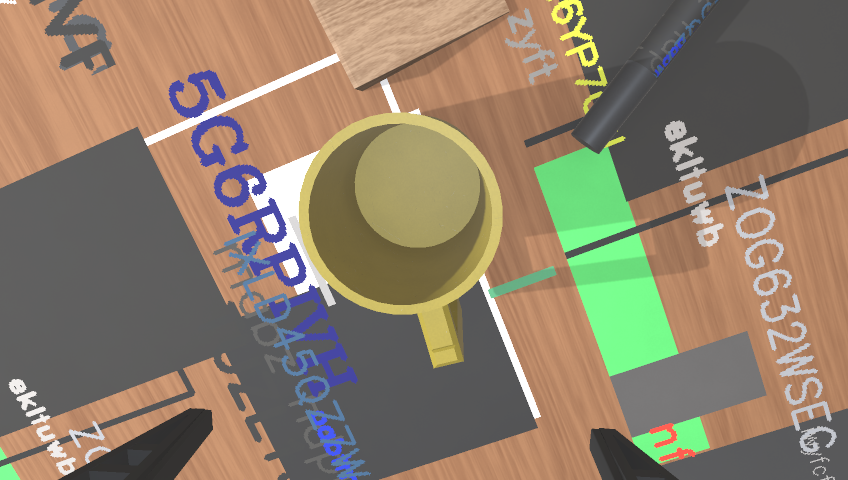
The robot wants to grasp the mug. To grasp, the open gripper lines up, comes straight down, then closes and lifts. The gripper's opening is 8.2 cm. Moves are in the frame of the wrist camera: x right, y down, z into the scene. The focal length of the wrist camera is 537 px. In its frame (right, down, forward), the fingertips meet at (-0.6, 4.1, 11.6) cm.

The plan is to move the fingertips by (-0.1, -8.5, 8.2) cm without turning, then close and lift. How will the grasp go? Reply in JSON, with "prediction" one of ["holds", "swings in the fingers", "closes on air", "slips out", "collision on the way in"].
{"prediction": "slips out"}

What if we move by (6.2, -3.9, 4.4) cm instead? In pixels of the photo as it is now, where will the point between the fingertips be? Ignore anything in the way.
(613, 246)

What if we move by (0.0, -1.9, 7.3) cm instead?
(408, 301)

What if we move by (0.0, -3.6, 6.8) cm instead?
(407, 253)

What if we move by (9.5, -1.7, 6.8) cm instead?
(684, 308)

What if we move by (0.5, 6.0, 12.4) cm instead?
(423, 464)

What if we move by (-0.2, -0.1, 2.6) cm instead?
(394, 389)

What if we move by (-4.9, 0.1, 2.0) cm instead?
(208, 406)
